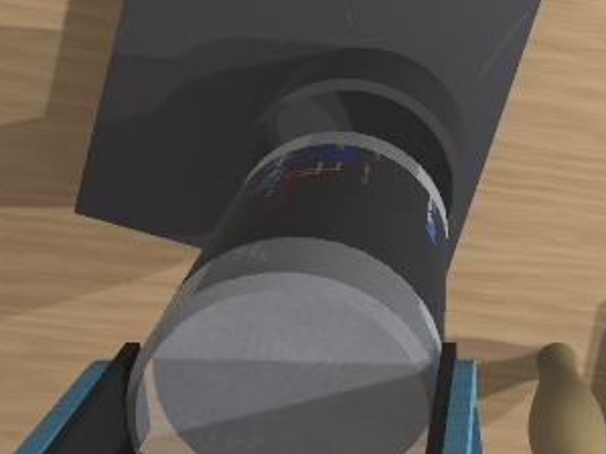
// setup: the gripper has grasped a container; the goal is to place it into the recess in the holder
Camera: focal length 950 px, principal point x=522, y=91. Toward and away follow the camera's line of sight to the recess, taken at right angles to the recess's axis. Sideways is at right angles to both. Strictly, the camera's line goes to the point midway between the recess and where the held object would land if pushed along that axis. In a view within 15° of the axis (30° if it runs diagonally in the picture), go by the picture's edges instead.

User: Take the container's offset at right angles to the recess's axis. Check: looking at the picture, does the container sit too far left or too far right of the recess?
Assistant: Too far right
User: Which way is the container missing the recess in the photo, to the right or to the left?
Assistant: It's missing it to the right.
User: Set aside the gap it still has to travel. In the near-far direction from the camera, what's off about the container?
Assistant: It's too far from the camera.
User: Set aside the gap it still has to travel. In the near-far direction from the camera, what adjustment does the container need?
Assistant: Move it nearer the camera.
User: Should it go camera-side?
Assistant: Yes.
